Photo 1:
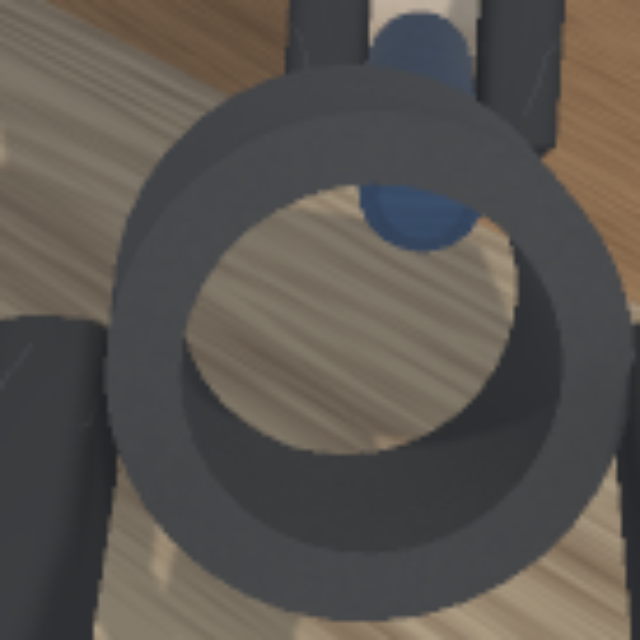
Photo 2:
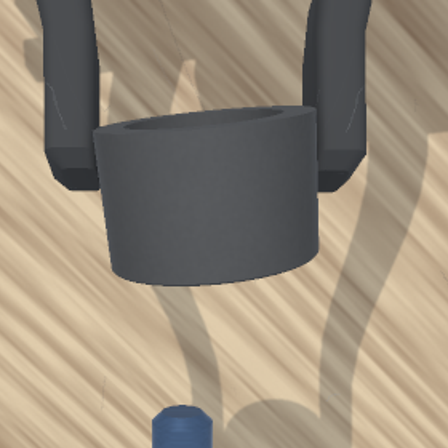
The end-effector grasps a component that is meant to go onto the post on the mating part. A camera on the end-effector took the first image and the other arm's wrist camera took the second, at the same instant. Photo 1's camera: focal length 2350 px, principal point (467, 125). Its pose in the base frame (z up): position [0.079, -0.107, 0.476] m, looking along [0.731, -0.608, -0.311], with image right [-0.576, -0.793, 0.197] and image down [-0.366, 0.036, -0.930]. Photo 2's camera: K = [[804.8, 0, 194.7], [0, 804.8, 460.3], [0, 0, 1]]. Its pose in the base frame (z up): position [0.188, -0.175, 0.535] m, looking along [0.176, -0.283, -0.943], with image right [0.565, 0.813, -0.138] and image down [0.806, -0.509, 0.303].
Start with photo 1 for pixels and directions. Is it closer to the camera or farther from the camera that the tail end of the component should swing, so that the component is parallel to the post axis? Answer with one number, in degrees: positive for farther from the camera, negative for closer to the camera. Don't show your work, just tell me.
5
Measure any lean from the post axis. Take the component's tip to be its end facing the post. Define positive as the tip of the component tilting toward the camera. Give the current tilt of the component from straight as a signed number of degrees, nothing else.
-5
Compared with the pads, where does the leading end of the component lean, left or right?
left
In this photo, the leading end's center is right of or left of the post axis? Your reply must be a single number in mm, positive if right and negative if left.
-4.7
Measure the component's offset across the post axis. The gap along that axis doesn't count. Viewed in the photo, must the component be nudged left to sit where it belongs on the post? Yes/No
No
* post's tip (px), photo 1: (422, 197)
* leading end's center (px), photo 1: (349, 293)
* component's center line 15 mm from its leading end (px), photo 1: (368, 356)
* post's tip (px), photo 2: (182, 411)
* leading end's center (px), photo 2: (214, 258)
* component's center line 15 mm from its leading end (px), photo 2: (205, 144)
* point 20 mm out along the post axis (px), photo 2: (181, 277)
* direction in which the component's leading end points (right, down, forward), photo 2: [0.09, 0.89, 0.45]
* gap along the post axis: 22.8 mm
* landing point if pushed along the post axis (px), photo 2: (213, 411)
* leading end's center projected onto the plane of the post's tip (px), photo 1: (357, 192)
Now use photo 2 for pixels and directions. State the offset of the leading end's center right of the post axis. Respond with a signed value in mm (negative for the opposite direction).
4.7
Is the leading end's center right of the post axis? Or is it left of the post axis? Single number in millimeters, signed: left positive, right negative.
-4.7
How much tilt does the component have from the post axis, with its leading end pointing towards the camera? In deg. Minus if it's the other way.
-5
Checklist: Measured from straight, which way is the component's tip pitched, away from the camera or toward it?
The tip is pitched 5° away from the camera.
